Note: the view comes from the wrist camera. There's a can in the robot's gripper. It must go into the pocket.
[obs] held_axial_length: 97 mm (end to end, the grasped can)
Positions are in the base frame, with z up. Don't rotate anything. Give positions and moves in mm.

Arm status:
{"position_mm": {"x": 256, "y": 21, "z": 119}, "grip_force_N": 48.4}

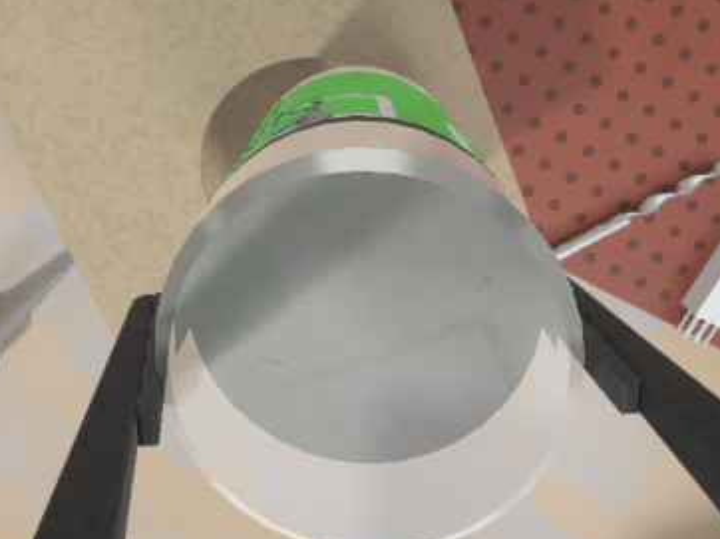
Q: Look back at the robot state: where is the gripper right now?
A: {"x": 256, "y": 21, "z": 119}
